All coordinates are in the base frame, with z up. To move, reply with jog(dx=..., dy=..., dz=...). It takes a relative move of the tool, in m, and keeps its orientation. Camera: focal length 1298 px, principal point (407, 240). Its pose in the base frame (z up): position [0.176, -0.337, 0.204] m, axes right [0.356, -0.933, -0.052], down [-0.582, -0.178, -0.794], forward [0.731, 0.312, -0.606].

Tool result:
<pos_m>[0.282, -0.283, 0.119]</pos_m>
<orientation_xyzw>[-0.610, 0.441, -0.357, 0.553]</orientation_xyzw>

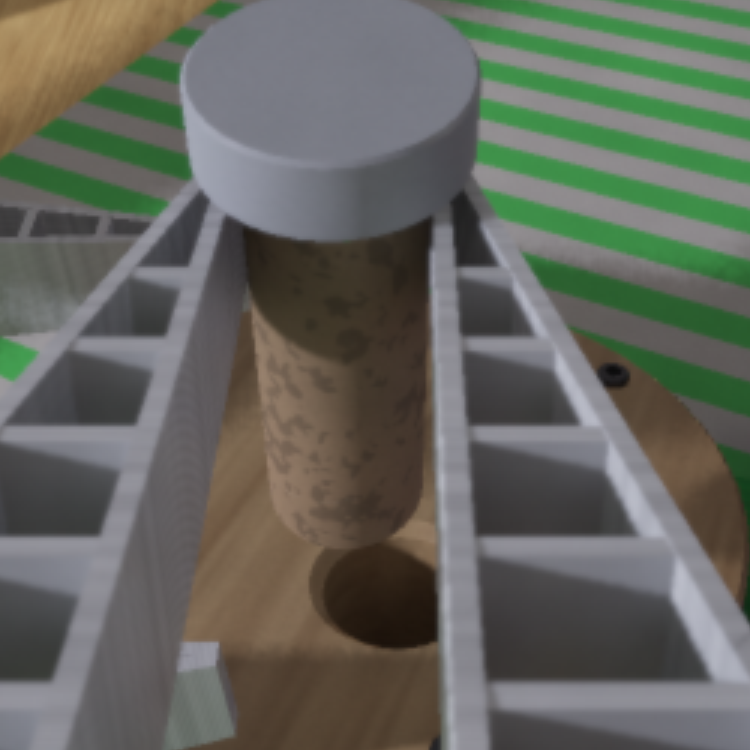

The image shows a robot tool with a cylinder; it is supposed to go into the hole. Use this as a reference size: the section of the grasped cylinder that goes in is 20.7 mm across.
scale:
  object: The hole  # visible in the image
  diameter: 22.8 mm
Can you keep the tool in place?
jog(dx=0.000, dy=0.000, dz=0.000)

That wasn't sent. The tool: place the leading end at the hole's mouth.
jog(dx=0.004, dy=-0.005, dz=-0.023)
